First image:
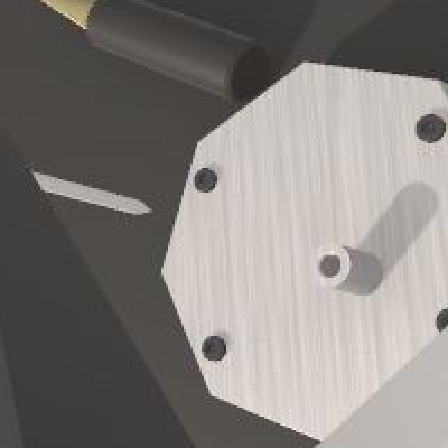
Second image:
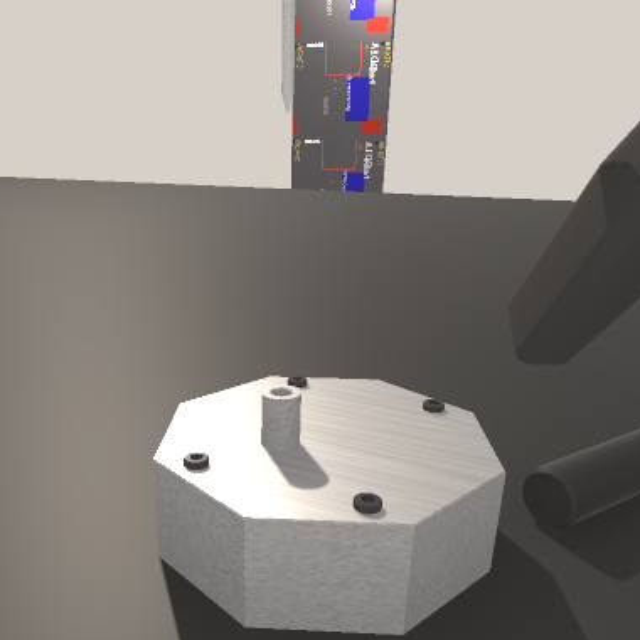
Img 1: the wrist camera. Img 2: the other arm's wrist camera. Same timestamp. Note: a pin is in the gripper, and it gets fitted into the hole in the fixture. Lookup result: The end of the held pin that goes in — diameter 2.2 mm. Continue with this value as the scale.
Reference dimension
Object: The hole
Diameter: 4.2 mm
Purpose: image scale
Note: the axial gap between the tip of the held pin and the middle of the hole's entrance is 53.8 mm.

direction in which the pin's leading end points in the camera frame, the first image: [0.73, 0.19, 0.65]
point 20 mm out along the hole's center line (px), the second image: (282, 298)
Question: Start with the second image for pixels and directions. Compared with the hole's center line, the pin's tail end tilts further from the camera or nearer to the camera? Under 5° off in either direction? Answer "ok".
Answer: ok
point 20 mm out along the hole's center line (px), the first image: (268, 248)
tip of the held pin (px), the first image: (150, 210)
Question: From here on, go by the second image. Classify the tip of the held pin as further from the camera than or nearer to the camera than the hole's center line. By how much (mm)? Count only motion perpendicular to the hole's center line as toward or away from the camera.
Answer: nearer, 1.1 mm
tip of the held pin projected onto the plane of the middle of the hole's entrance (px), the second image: (282, 393)
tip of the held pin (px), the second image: (287, 113)
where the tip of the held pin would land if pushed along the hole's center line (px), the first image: (333, 260)
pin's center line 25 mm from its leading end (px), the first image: (39, 181)
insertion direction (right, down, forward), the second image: [-0.01, 0.92, 0.39]
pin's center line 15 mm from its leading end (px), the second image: (288, 16)
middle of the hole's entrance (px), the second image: (281, 391)
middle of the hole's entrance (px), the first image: (329, 265)
